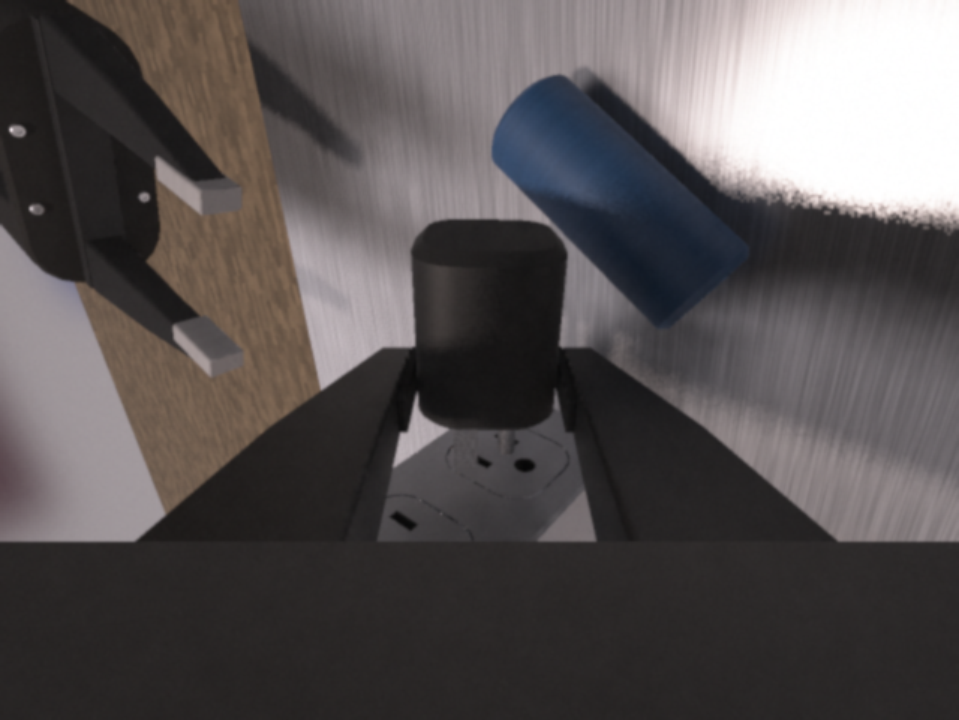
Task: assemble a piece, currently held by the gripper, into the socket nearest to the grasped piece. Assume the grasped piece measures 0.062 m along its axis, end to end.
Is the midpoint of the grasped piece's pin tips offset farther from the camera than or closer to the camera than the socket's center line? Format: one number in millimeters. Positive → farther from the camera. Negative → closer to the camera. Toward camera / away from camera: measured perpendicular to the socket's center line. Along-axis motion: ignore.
-1.2

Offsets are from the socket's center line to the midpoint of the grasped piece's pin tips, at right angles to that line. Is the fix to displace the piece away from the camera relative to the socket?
Yes

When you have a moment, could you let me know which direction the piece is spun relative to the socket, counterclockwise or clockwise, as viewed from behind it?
Counterclockwise

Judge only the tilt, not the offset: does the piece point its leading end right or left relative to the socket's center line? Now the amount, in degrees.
1° left
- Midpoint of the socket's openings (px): [507, 456]
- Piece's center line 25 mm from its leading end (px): [486, 373]
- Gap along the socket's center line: 2.9 mm
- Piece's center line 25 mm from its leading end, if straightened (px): [485, 373]
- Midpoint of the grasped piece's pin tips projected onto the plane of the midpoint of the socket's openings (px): [484, 458]
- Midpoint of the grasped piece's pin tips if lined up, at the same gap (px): [508, 448]
